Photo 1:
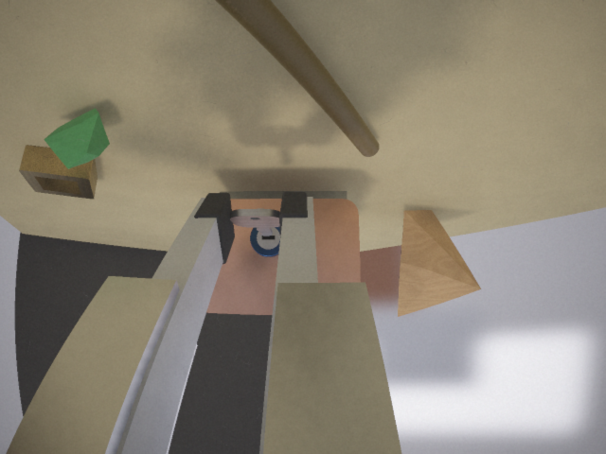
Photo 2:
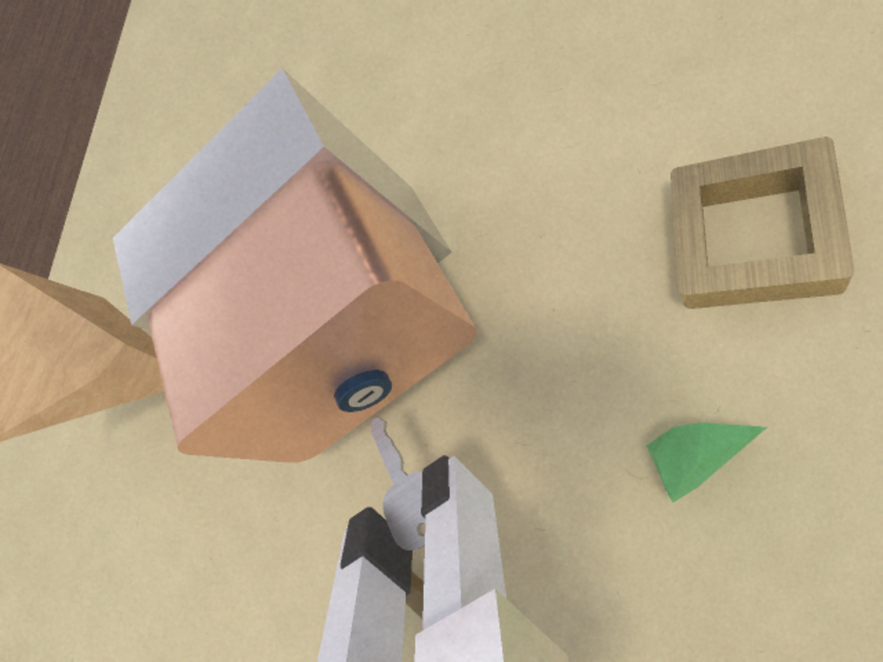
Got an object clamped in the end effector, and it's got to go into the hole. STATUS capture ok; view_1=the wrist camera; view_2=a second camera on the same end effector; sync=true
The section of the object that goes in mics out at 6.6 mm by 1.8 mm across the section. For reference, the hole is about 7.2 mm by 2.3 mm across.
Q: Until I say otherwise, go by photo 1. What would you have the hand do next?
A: It's lined up and straight, so push it straight in.

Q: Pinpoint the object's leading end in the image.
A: (266, 234)

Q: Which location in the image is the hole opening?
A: (268, 237)

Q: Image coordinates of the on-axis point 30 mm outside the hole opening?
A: (261, 226)

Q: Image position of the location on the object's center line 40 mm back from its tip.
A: (255, 215)

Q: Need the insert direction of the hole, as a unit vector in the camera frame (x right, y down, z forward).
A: [0.00, 0.20, 0.98]

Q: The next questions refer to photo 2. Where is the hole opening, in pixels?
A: (365, 396)

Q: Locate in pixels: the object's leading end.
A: (376, 419)

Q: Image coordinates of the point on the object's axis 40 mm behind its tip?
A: (424, 529)

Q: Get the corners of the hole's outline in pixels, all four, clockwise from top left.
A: (356, 401), (371, 390), (375, 391), (360, 402)

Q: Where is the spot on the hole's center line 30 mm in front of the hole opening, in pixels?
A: (399, 473)

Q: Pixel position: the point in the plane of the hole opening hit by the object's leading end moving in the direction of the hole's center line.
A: (366, 396)

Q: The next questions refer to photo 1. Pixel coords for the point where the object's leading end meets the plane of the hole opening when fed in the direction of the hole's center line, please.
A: (268, 237)
